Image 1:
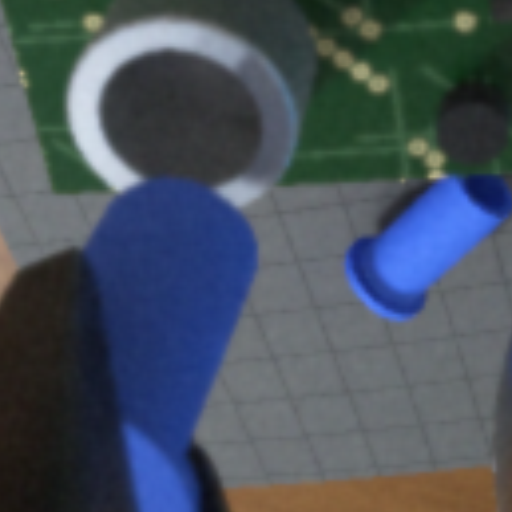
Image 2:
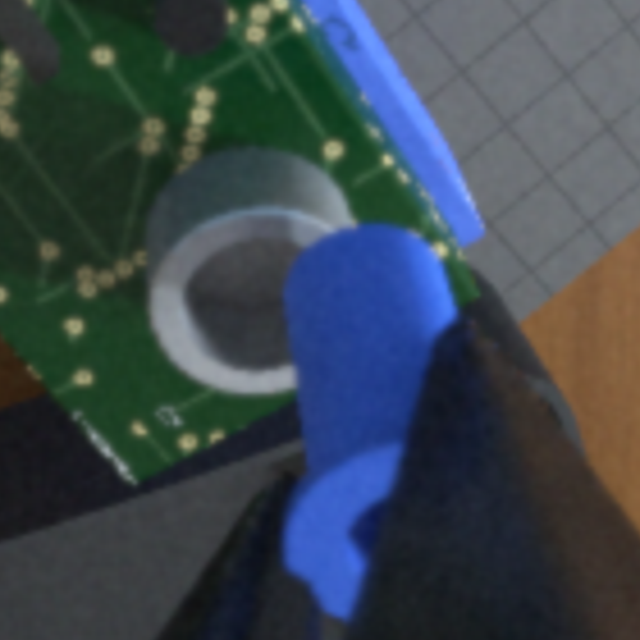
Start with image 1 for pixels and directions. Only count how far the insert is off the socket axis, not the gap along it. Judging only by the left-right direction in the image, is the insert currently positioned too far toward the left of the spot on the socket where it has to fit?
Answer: No
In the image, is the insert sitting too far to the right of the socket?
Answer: Yes
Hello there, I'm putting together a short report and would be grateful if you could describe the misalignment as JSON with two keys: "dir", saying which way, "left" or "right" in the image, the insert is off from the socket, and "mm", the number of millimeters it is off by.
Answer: {"dir": "right", "mm": 4.2}
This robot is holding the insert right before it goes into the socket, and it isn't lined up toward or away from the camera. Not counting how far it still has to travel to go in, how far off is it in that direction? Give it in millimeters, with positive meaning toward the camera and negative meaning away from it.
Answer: -9.4 mm
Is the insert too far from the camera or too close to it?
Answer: Too far from the camera, by 9.4 mm.
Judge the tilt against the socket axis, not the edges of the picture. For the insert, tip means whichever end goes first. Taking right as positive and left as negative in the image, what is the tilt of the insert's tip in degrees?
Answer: 3°
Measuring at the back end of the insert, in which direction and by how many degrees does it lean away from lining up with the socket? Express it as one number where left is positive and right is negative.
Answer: +3°
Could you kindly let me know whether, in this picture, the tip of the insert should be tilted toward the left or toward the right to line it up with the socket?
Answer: The tip should be tilted toward the left.
